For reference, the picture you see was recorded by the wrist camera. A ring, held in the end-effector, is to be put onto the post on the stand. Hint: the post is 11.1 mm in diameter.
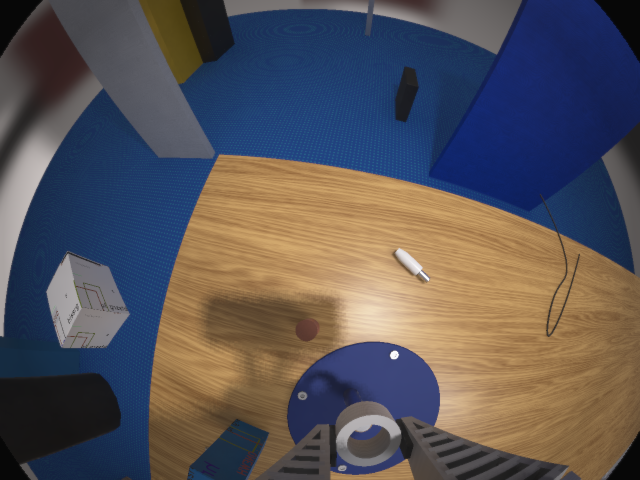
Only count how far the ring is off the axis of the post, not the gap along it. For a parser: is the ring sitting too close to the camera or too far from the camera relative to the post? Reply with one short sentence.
It is too close to the camera.
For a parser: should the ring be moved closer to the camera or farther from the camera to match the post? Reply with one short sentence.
It should be moved farther from the camera.
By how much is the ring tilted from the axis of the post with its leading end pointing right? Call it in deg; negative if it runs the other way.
2
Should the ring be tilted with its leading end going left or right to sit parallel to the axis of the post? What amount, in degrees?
2° left
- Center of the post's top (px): (362,424)
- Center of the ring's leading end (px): (364,425)
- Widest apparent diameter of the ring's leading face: 57 px
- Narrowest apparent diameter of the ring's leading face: 45 px
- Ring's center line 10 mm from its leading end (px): (367,435)
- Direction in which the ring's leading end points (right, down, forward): [0.06, 0.30, 0.95]
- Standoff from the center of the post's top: 18.1 mm
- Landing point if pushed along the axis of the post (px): (357,410)
